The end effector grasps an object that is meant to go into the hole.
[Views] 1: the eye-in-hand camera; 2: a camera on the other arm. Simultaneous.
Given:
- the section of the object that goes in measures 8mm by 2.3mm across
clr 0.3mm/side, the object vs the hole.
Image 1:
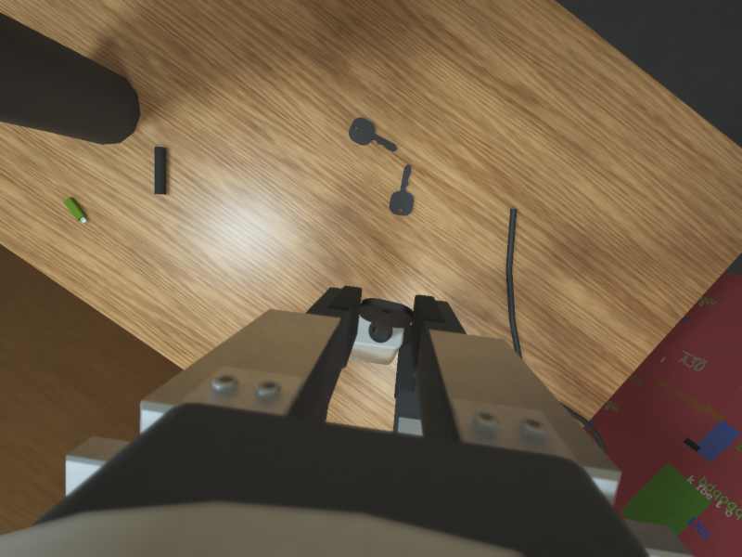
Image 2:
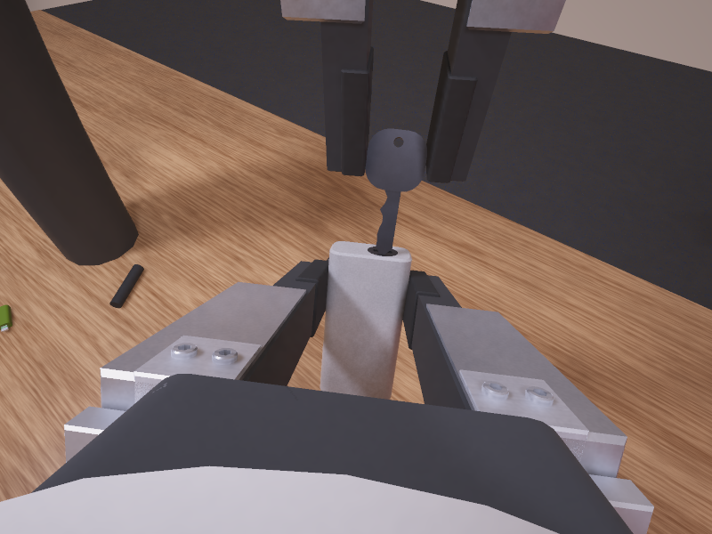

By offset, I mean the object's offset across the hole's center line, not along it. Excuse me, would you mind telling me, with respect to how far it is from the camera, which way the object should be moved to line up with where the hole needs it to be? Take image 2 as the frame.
Farther from the camera
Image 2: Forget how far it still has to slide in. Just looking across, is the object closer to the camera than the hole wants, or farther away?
closer
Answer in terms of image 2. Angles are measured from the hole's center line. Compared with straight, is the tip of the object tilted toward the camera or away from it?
The tip is tilted 6° toward the camera.
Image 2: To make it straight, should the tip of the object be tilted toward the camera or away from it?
The tip should be tilted 6° away from the camera.
